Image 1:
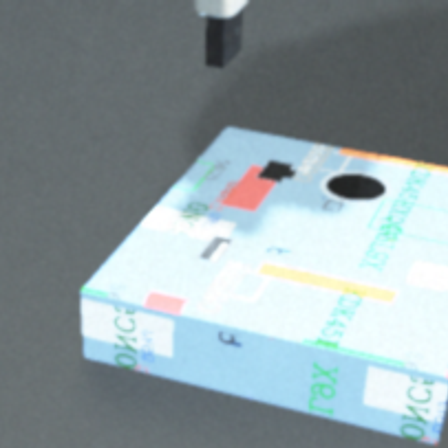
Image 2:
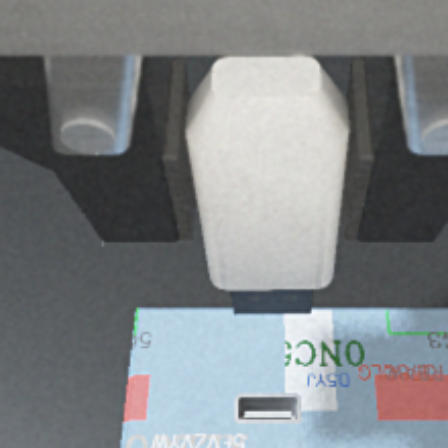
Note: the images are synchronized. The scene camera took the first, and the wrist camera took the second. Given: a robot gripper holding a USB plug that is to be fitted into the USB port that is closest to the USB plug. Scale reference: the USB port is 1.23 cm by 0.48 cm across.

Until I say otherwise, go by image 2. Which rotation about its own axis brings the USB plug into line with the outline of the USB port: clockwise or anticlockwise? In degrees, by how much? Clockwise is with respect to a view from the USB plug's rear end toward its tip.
0 deg
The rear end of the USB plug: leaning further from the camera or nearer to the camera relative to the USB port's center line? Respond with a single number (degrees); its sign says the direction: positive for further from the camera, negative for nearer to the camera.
0
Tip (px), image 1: (223, 58)
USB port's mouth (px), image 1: (215, 248)
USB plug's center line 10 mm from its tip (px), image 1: (224, 13)
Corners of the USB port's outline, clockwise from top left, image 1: (215, 235), (232, 239), (216, 261), (198, 257)
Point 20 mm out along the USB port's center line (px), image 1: (218, 175)
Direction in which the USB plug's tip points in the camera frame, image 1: [-0.02, 0.72, 0.69]
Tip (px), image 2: (272, 302)
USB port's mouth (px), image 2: (267, 408)
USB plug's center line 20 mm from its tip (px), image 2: (270, 234)
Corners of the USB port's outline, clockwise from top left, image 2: (238, 397), (297, 397), (297, 419), (238, 419)
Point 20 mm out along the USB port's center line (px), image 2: (267, 371)
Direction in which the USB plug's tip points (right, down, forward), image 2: [0.02, 0.58, 0.82]
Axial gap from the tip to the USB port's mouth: 48.2 mm
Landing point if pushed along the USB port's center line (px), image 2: (271, 407)
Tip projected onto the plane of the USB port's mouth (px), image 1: (216, 247)
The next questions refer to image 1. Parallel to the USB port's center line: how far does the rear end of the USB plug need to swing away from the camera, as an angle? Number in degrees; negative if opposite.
+1
